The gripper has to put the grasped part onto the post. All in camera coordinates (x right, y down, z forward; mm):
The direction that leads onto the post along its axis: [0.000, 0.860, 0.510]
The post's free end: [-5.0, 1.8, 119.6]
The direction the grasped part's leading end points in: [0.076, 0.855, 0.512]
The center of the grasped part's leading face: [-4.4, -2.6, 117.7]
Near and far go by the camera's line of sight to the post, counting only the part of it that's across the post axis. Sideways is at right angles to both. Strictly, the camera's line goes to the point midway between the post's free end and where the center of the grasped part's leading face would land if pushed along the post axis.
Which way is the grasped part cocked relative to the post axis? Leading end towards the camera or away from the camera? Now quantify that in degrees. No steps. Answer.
0°

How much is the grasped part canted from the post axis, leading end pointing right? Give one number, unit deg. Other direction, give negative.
4

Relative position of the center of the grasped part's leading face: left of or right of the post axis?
Right

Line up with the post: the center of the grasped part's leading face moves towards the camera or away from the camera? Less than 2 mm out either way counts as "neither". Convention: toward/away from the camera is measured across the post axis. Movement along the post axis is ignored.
neither
